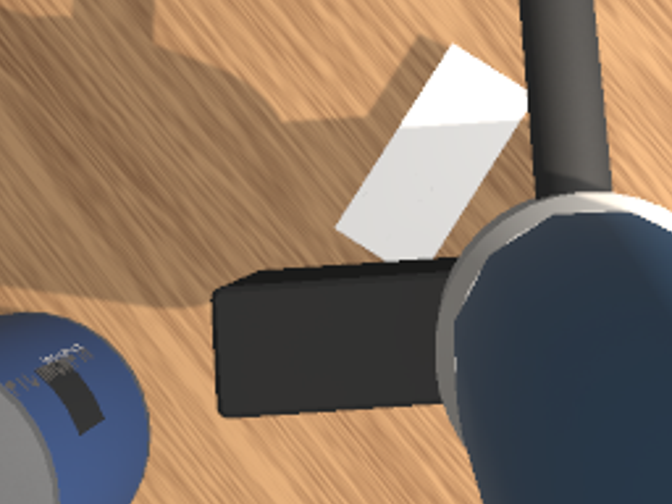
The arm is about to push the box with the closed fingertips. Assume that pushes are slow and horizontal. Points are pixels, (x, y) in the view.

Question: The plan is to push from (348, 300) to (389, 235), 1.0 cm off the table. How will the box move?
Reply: It slides along with almost no turn.
